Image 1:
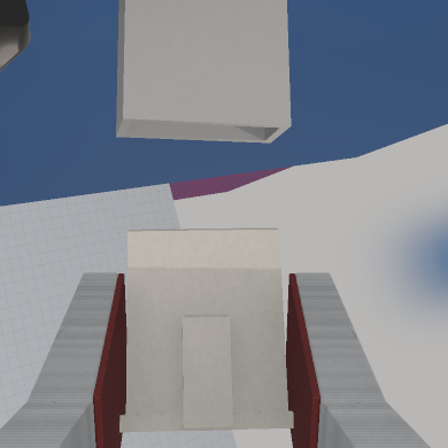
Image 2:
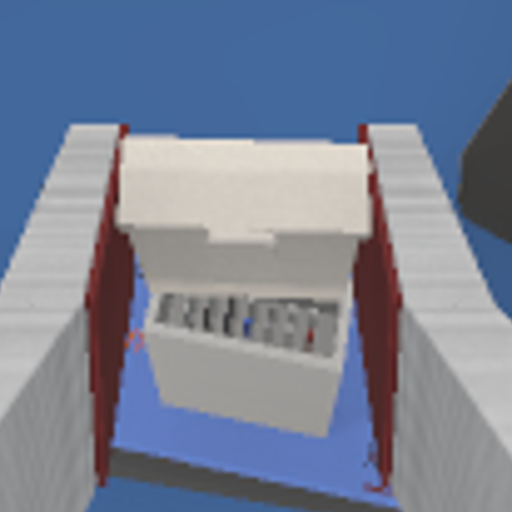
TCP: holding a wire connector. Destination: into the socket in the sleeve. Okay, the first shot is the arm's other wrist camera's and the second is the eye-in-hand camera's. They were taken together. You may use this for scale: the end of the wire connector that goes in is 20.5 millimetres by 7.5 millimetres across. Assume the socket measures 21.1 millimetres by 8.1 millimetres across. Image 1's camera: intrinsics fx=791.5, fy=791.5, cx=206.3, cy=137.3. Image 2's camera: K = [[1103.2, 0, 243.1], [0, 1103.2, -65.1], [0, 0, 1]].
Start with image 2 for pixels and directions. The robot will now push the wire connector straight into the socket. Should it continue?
Not yet. Tilt the wire connector's tail end 5° further from the camera, pivoting on its leading end. Turn it 9° clockwise, as seen from its tail end. Then slide it straight in.
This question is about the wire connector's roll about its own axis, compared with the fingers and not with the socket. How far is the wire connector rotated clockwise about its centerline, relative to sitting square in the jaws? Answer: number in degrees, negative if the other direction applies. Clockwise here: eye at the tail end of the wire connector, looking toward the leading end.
2
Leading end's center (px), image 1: (202, 233)
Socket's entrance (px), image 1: (201, 131)
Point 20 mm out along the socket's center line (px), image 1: (202, 272)
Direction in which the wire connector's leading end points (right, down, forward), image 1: [-0.02, -0.95, 0.31]
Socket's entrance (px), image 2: (250, 305)
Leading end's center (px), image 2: (248, 261)
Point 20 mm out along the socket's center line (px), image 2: (249, 245)
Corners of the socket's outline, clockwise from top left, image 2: (171, 255), (343, 289), (333, 358), (154, 322)
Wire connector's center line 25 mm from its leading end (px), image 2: (243, 185)
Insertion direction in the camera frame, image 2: [0.01, 0.59, 0.81]
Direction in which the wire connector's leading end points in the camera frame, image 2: [0.02, 0.52, 0.85]
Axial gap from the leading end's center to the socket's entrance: 15 mm
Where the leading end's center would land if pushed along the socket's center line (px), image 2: (249, 304)
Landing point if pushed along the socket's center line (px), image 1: (202, 131)
